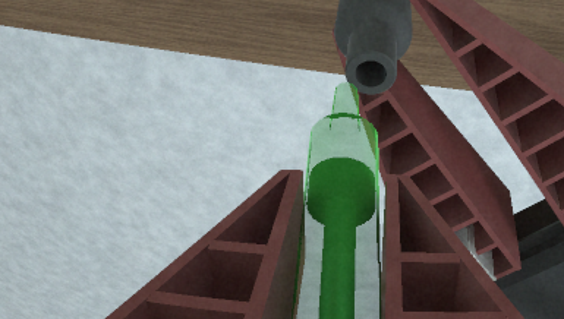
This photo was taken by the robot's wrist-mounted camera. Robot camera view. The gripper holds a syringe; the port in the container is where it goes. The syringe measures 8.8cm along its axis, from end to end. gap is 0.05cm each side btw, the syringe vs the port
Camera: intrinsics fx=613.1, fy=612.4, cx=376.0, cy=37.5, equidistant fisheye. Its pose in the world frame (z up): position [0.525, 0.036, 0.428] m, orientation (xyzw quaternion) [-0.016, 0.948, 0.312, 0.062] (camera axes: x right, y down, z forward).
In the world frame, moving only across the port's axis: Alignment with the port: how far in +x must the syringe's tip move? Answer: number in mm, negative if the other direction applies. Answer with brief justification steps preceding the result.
Move right ≈ 4.8 mm, along [-0.99, 0.09, -0.09]
Move away from the camera ≈ 0.5 mm, along [0.08, 0.99, 0.12]
x: 4.8 × -0.99 + 0.5 × 0.08 = -4.7 mm
=> -4.7
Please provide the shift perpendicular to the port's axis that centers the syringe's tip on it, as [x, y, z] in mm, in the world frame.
[-4.7, 0.9, -0.4]
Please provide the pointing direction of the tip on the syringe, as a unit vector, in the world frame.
[0.14, 0.08, -0.99]
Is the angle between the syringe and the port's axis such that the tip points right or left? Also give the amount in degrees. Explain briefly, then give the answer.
Tip at (346, 91)
50 mm back along its center line: (337, 299)
If it were straight, that would be at (324, 291)
The difference has a component of 13.6 px right
At about 7.06 px/mm, that's 13.6 / 7.06 = 1.9 mm
Its back end leans asin(1.9 / 50) = 2° that way, so its tip points left
=> left, 2 degrees
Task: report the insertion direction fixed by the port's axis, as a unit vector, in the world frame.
[0.10, 0.12, -0.99]
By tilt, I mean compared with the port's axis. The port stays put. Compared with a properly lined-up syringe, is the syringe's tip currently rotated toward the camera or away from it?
The tip is rotated 2° toward the camera.
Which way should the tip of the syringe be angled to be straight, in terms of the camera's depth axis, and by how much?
Away from the camera, 2°
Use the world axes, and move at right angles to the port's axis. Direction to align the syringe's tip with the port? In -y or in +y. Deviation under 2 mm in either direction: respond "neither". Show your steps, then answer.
Move right ≈ 4.8 mm, along [-0.99, 0.09, -0.09]
Move away from the camera ≈ 0.5 mm, along [0.08, 0.99, 0.12]
y: 4.8 × 0.09 + 0.5 × 0.99 = 0.9 mm
=> neither
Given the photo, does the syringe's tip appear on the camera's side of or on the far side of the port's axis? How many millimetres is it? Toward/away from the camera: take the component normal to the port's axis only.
camera's side, 0.5 mm
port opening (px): (370, 73)
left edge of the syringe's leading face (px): (335, 90)
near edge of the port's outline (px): (372, 60)
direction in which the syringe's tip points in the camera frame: [-0.01, -0.53, 0.85]
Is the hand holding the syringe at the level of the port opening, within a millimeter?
no
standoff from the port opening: 8.0 mm
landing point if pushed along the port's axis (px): (348, 70)
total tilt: 3 degrees
